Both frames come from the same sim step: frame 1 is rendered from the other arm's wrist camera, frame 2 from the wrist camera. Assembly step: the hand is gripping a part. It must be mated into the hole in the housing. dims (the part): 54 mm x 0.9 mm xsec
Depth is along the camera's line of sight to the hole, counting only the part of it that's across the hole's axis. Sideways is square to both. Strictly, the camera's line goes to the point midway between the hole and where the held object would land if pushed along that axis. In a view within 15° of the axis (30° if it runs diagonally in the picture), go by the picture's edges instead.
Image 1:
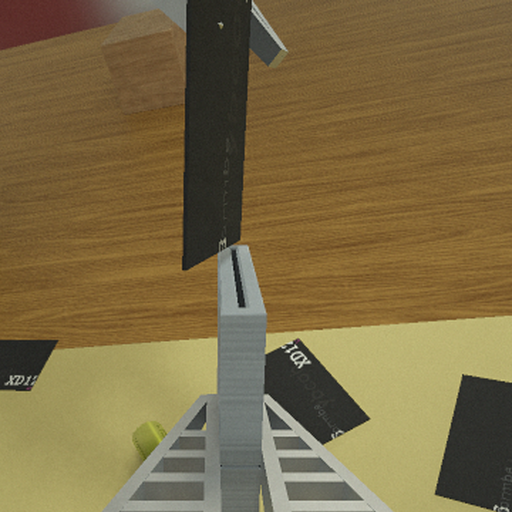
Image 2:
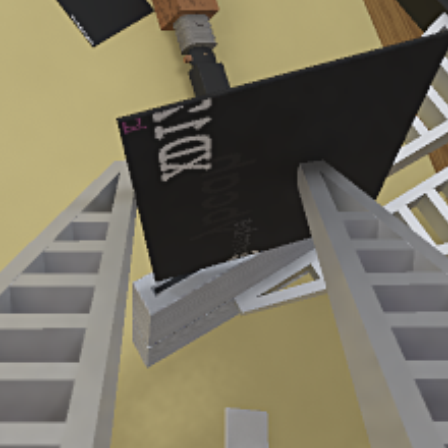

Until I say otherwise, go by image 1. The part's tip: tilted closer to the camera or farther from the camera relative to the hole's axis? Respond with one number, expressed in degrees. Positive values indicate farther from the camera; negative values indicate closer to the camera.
-5
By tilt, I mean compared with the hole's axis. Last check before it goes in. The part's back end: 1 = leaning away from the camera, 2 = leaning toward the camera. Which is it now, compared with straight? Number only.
1
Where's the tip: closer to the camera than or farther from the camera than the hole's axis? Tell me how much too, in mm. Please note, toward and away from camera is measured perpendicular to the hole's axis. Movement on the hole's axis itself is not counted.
Farther, 0.4 mm
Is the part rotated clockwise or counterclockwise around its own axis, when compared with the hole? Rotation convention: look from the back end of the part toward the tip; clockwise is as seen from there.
Clockwise
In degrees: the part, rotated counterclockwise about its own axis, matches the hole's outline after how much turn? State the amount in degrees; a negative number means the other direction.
+14
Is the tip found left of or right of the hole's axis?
Left
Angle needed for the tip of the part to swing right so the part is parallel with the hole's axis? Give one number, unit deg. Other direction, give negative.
+2
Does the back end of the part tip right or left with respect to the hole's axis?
Right
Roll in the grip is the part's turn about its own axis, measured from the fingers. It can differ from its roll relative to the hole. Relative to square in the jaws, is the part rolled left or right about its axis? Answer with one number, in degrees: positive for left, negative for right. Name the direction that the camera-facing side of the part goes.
-16
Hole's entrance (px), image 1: (237, 271)
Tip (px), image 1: (216, 253)
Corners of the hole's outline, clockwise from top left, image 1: (230, 248), (236, 248), (246, 305), (238, 305)
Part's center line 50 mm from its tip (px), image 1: (224, 24)
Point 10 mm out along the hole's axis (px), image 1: (237, 231)
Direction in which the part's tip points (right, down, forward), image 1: [-0.03, 0.95, 0.30]
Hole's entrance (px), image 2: (249, 238)
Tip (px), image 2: (261, 250)
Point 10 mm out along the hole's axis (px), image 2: (254, 224)
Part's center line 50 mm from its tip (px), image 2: (274, 168)
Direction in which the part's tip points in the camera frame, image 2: [0.04, 0.50, 0.87]
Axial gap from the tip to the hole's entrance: 4.6 mm
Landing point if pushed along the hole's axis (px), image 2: (258, 256)
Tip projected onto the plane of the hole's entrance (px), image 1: (216, 271)
